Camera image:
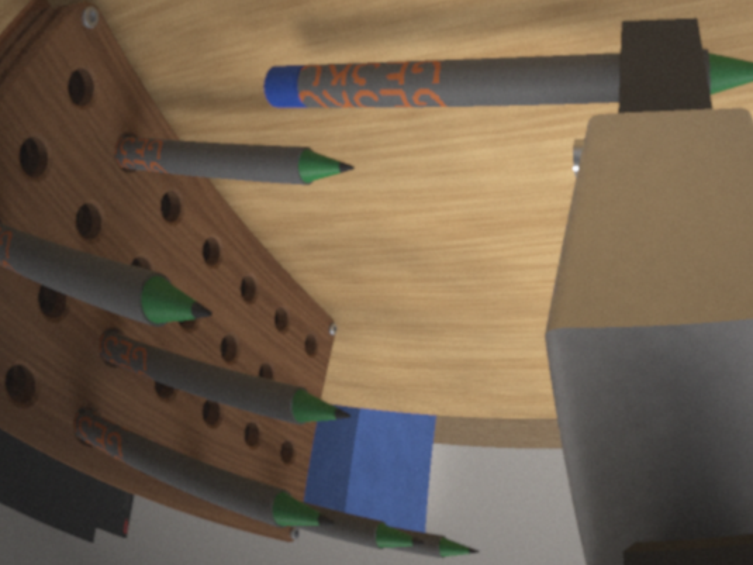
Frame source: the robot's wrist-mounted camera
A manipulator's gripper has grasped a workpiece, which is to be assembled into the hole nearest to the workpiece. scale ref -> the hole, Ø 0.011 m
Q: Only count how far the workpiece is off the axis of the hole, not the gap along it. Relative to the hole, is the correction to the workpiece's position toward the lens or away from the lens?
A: Toward the lens
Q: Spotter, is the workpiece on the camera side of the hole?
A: No
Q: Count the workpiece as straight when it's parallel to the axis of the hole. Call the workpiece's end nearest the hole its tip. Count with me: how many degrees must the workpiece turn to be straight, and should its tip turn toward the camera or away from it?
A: 3 degrees, toward the camera.
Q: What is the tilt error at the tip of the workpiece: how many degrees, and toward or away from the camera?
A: 3° away from the camera
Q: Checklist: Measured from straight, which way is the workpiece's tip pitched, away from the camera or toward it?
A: The tip is pitched 3° away from the camera.
